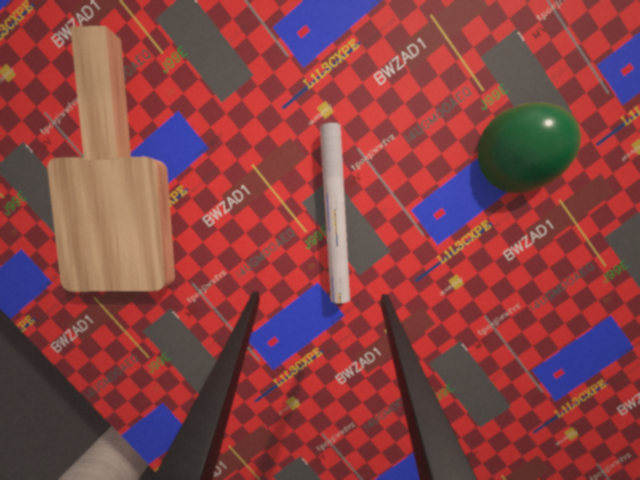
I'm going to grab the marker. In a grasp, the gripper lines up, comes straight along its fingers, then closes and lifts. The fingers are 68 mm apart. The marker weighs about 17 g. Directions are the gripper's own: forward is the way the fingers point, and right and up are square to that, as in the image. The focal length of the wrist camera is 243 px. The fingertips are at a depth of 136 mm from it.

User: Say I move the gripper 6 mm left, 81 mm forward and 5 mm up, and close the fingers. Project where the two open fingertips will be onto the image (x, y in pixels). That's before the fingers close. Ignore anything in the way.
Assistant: (272, 215) and (355, 216)

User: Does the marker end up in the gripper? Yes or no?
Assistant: Yes

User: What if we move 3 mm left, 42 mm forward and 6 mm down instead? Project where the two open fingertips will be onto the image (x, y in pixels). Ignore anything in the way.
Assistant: (268, 256) and (364, 258)

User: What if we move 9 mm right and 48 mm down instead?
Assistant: (282, 343) and (383, 345)
